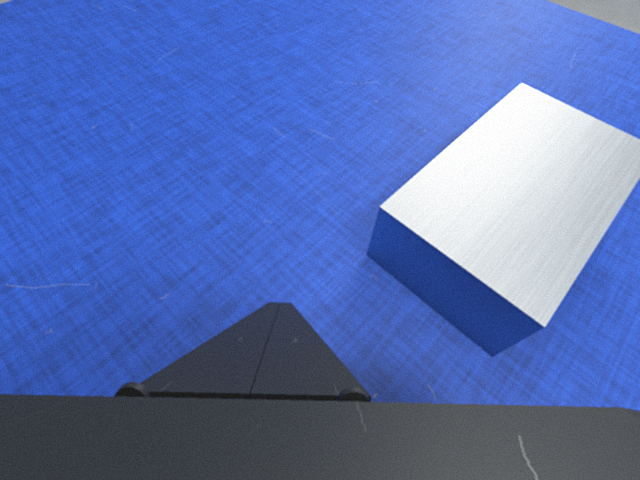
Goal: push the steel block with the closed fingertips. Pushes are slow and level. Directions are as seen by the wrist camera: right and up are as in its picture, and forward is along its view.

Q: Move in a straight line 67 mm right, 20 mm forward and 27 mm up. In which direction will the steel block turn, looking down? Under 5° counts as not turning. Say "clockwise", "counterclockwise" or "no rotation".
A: no rotation

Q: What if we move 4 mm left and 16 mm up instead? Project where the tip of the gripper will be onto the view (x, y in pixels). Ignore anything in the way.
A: (268, 266)

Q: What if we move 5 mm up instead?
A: (280, 302)

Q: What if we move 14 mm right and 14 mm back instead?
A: (325, 327)
